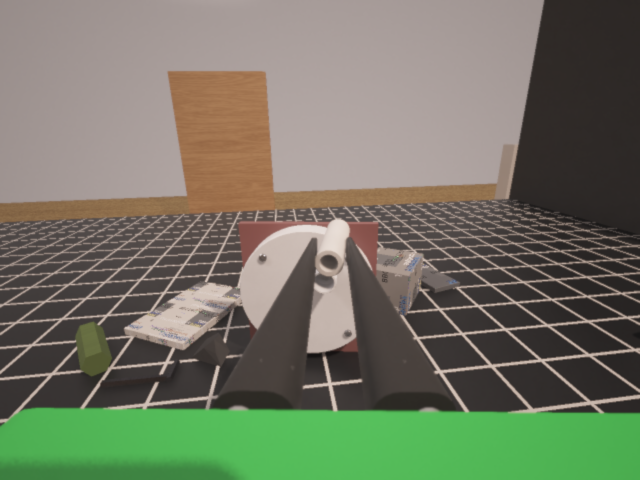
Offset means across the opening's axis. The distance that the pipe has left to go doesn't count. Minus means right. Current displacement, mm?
-4.6 mm
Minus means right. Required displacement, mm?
4.6 mm
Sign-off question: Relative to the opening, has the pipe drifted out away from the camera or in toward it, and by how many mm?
In toward the camera, 38.2 mm
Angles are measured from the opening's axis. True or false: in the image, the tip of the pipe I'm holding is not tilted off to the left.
True
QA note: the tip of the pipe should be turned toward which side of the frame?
Left
